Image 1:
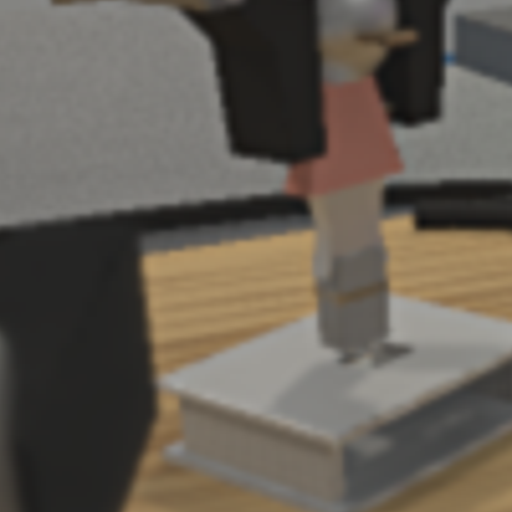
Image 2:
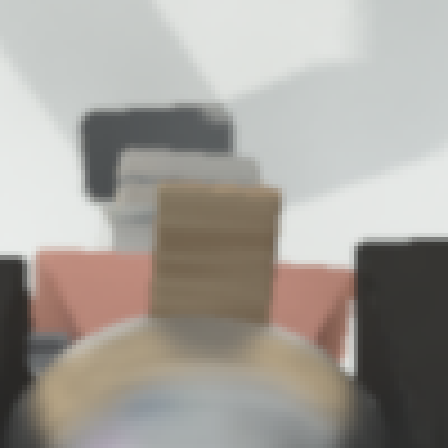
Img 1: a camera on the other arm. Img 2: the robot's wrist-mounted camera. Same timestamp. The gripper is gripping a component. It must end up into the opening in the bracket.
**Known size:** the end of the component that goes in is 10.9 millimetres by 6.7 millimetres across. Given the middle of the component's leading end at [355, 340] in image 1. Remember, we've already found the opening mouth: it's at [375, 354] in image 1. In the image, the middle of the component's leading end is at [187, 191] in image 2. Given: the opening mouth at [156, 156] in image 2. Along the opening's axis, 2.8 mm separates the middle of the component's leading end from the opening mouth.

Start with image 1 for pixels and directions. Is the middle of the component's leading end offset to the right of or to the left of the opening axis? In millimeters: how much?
3.3 mm left
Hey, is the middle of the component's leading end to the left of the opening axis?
Yes
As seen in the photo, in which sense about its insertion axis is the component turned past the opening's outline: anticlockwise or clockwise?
clockwise
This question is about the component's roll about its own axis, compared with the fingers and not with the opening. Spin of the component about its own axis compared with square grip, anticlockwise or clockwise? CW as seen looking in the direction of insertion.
Clockwise
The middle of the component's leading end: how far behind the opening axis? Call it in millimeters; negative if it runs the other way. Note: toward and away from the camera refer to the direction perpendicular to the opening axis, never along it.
-0.2
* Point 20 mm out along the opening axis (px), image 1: [369, 239]
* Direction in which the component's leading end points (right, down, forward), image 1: [0.06, 0.93, 0.36]
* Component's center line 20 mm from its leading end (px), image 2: [190, 271]
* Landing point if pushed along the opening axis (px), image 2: [186, 182]
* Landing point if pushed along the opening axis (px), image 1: [356, 356]
